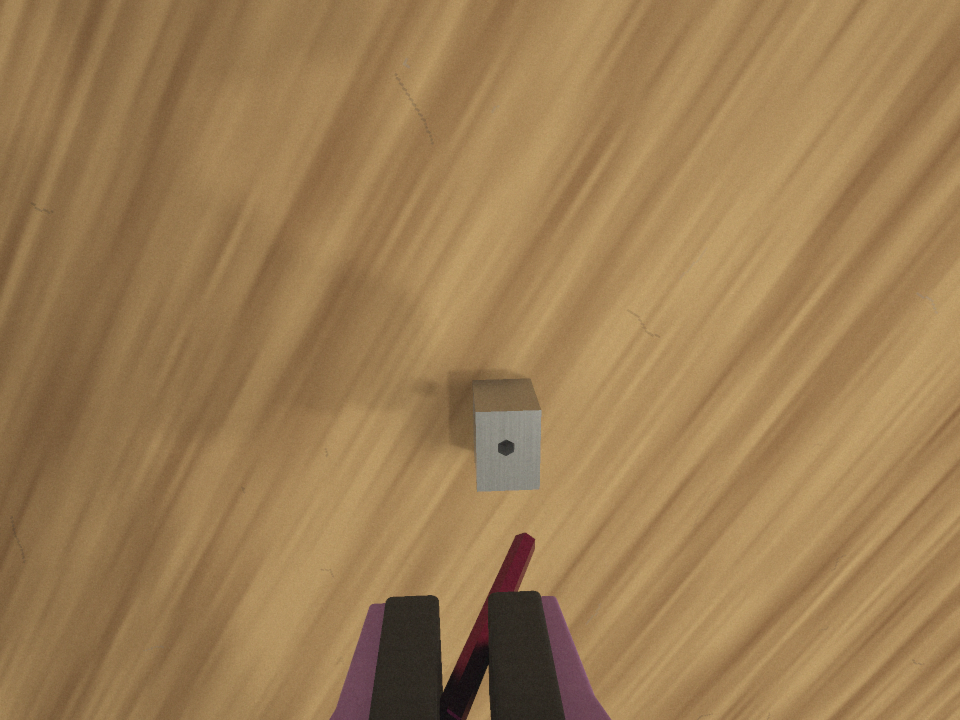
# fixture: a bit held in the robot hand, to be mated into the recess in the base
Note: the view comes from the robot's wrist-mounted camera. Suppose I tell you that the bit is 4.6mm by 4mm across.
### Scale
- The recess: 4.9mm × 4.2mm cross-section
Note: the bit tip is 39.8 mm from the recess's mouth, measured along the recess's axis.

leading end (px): (525, 541)
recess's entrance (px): (506, 447)
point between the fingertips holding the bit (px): (464, 645)
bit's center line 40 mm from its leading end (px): (452, 709)
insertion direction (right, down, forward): [-0.05, -0.33, 0.94]
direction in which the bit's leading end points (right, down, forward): [0.32, -0.33, 0.89]
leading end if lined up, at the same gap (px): (523, 540)
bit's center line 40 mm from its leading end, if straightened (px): (559, 719)
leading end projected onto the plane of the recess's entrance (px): (508, 448)
